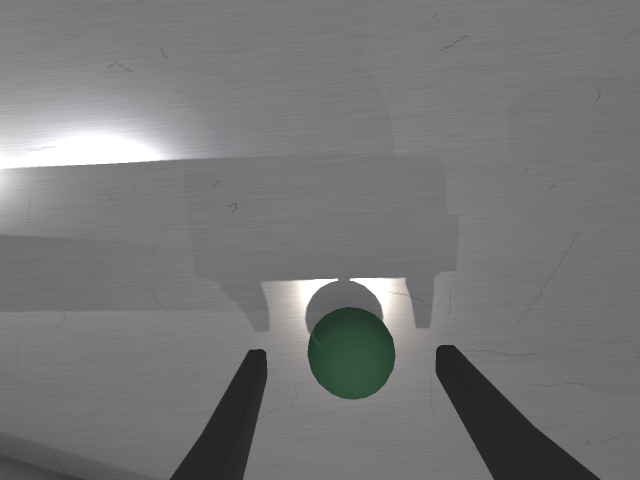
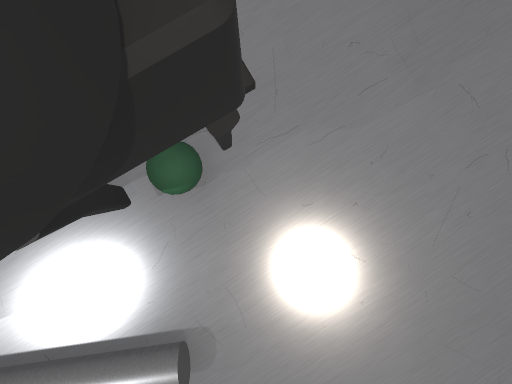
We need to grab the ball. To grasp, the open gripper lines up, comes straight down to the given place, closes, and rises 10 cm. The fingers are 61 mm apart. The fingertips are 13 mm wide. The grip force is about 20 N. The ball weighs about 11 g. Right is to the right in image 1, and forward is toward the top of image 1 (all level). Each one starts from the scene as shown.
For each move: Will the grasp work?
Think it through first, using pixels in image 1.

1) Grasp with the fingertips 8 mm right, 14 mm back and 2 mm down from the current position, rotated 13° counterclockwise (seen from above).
Open fingertips: [293, 409] and [451, 374]
Their height above the table: 19 mm
Way in: clear.
The fingers overlap it by 10 mm from their tips.
They meet a corner or a slope.
That's too steep for friction to hold.
Answer: No.

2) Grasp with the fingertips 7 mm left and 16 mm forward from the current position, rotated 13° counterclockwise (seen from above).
Open fingertips: [249, 340] and [418, 301]
Their height above the table: 21 mm
Way in: clear.
The fingers overlap it by 8 mm from their tips.
They meet a corner or a slope.
That's too steep for friction to hold.
Answer: No.

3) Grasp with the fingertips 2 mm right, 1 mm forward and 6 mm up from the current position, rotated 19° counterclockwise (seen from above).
Open fingertips: [275, 396] and [443, 340]
Their height above the table: 27 mm
Way in: clear.
The fingers overlap it by 5 mm from their tips.
They meet a corner or a slope.
That's too steep for friction to hold.
Answer: No.
